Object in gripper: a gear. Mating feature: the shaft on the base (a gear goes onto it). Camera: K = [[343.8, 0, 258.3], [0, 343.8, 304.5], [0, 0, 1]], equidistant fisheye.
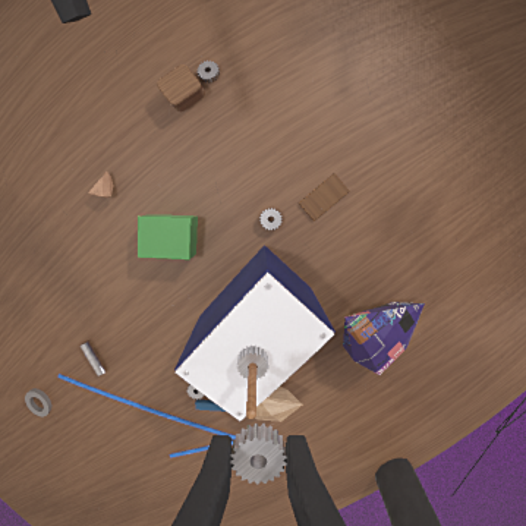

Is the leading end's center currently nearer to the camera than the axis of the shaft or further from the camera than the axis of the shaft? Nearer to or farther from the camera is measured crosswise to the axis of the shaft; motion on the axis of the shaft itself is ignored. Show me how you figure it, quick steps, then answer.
Leading end at (258, 446), shaft at (250, 416)
Gap along the axis ≈ 36.5 mm
Pushed straight on, it lands at (258, 396)
Its miss has a component of 20.5 px nearer to the camera
Scale that way ≈ 1.68 px/mm
Offset = 20.5 / 1.68 = 12.2 mm
So: nearer

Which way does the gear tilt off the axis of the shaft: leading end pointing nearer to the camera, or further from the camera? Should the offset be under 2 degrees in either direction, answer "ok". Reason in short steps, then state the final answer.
If it were straight, the gear would be seen about 41° from end-on
It's seen about 28° from end-on
Its tail end leans 41 - 28 = 13° nearer to the camera, so its leading end points further from the camera
So: further

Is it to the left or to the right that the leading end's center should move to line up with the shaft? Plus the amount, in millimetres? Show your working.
Leading end at (258, 446), shaft at (250, 416)
Gap along the axis ≈ 36.5 mm
Pushed straight on, it lands at (258, 396)
Its miss has a component of 7.5 px to the right
Scale that way ≈ 2.07 px/mm
Offset = 7.5 / 2.07 = 3.6 mm
So: left, 3.6 mm

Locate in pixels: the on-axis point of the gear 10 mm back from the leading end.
(258, 459)

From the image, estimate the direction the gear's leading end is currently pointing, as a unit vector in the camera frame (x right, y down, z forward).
[0.01, -0.08, 1.00]

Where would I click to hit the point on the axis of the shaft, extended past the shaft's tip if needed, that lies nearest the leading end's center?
(249, 468)
